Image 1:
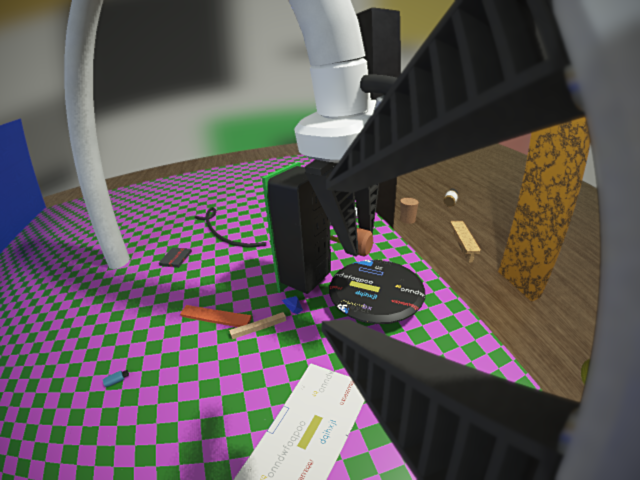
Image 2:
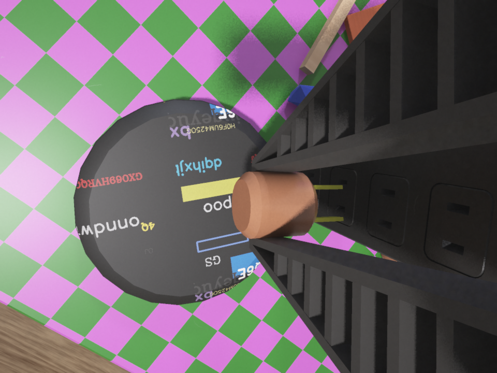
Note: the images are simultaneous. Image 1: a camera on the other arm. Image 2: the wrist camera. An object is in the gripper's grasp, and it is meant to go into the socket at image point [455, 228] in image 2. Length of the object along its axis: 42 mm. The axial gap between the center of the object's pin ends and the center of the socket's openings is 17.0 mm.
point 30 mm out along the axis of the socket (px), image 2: (378, 232)

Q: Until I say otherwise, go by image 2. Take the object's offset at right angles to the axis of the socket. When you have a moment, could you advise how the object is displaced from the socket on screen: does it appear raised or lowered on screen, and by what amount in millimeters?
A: Raised, 10.6 mm

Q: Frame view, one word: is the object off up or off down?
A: up
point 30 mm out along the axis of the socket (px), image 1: (344, 203)
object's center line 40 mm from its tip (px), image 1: (367, 244)
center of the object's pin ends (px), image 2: (339, 202)
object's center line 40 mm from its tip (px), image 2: (246, 205)

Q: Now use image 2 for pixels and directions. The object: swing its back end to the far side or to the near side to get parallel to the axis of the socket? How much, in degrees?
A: 0°
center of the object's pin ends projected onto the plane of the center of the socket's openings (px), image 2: (373, 202)
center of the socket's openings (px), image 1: (319, 197)
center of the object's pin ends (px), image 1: (333, 234)
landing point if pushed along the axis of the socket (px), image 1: (320, 230)

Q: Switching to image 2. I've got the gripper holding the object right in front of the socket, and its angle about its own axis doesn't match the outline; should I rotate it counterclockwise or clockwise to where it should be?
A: Rotate it 10° clockwise.

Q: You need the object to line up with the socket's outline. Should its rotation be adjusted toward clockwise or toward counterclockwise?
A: It should be adjusted toward clockwise.

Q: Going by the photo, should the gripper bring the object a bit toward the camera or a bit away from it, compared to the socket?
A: A bit toward the camera, 37.0 mm.

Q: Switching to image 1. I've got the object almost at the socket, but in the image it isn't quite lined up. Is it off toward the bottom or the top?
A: bottom

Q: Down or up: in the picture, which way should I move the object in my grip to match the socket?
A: up
